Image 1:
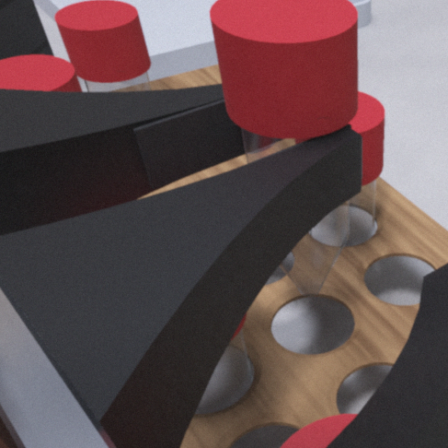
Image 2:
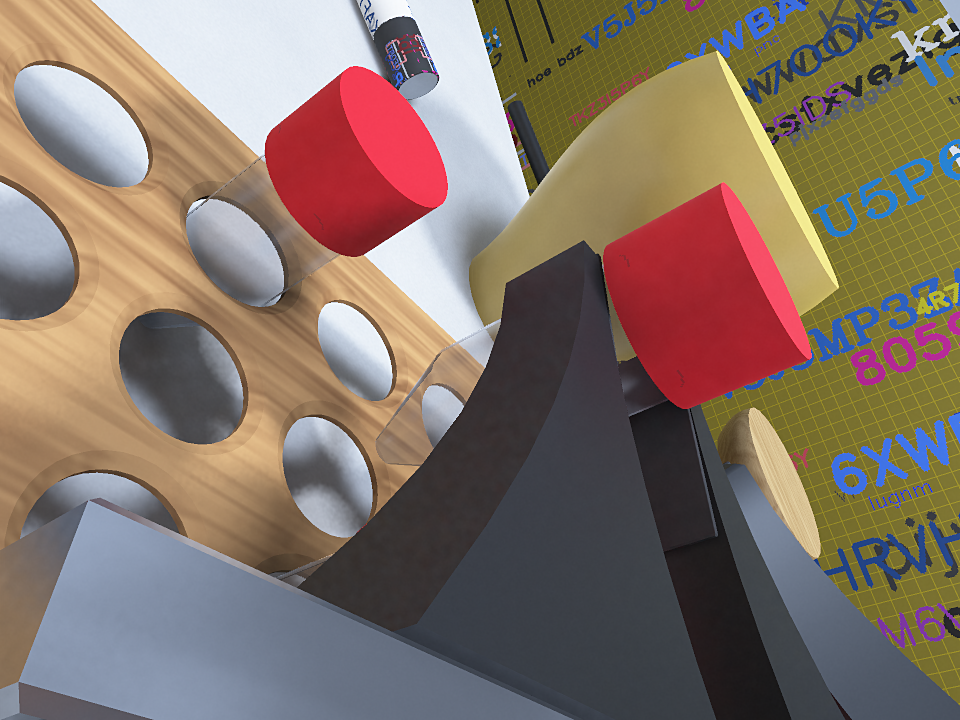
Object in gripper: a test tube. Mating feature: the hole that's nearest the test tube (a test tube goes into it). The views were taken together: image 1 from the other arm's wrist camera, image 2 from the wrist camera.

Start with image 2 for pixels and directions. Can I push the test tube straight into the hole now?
Yes. It's lined up and straight, so guide it straight in.
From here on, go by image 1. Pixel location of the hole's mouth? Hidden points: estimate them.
[312, 319]
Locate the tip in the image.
[309, 289]
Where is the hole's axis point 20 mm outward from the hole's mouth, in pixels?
[306, 248]
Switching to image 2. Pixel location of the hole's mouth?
[338, 471]
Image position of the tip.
[386, 449]
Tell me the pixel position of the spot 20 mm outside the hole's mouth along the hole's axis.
[448, 419]
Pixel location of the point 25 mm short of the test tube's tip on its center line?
[539, 377]
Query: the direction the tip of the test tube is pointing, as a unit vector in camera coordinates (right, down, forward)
[-0.79, 0.40, 0.46]
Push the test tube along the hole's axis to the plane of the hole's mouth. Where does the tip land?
[338, 472]
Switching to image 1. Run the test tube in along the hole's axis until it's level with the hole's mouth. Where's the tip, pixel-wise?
[312, 319]
